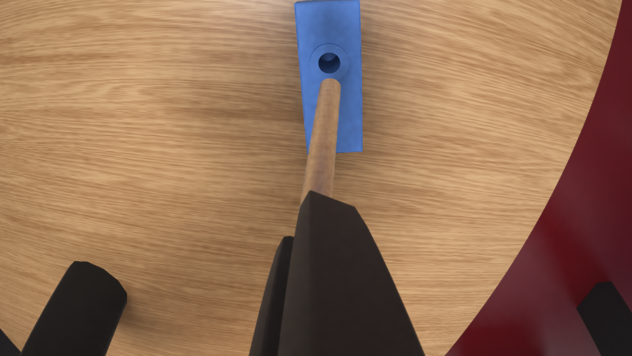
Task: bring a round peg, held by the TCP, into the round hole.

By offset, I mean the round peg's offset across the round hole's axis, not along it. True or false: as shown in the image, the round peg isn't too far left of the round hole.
False

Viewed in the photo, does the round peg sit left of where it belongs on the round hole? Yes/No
Yes

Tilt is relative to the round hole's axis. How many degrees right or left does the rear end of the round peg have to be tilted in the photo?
6° right.

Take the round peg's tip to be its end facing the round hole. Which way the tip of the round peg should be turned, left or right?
It should be turned to the left.

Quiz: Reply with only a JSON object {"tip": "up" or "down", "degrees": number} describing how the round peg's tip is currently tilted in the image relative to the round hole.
{"tip": "up", "degrees": 15}

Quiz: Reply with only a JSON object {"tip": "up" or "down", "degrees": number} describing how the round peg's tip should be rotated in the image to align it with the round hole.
{"tip": "down", "degrees": 15}
